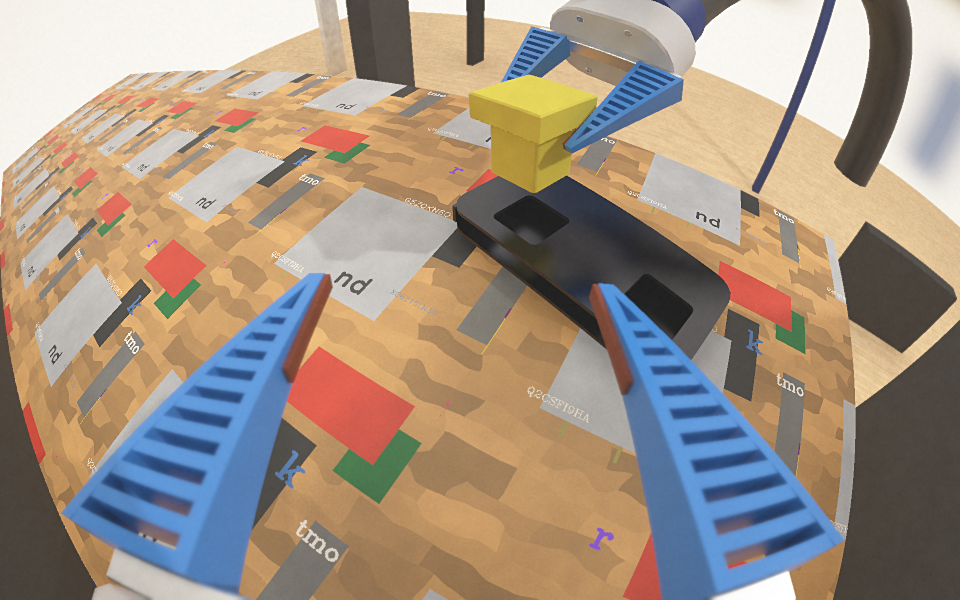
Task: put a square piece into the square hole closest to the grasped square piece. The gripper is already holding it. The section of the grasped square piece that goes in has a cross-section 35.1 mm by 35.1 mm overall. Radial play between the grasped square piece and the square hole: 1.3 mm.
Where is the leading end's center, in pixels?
(530, 171)
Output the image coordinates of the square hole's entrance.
(531, 218)
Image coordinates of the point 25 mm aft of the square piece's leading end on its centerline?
(532, 134)
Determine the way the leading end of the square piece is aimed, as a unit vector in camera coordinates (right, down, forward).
[0.05, 0.65, 0.76]
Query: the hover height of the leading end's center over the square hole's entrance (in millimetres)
34
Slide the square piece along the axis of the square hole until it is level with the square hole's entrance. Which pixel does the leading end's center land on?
(525, 214)
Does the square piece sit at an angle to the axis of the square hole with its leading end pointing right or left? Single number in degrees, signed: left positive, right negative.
-3
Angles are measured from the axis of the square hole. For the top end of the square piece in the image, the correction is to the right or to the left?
right
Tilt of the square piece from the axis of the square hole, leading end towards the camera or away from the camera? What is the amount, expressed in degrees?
2° towards
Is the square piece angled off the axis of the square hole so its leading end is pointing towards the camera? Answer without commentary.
yes
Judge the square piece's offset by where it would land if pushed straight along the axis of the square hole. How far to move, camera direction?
3 mm toward the camera.
